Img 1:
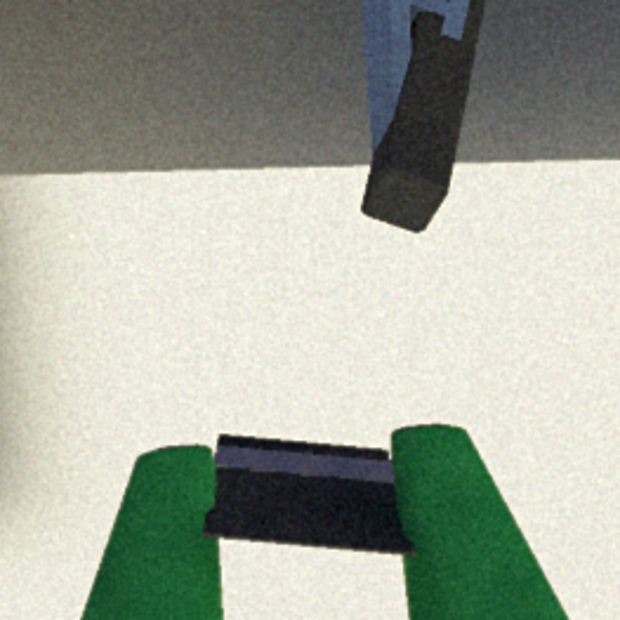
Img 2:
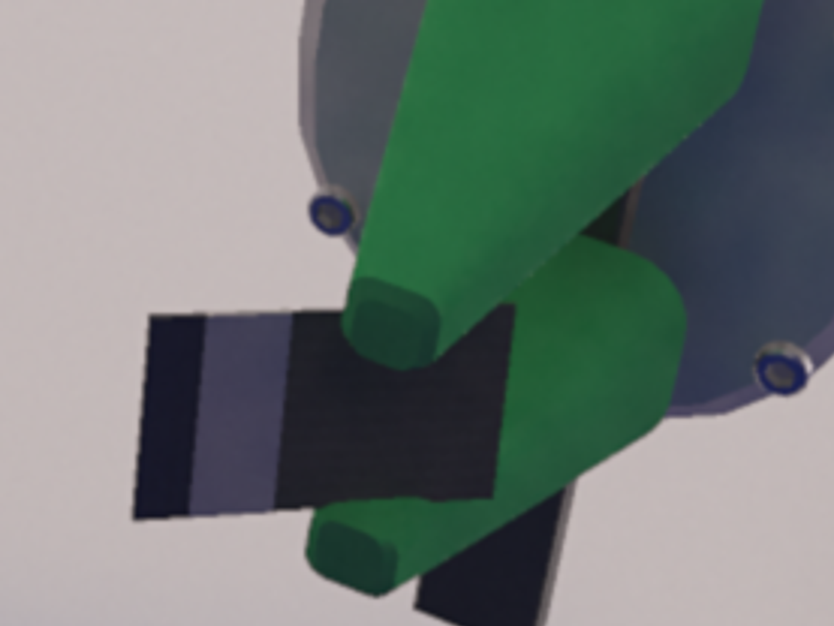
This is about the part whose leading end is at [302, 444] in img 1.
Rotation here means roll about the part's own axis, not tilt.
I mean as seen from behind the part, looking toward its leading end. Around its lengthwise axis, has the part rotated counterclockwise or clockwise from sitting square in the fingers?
clockwise
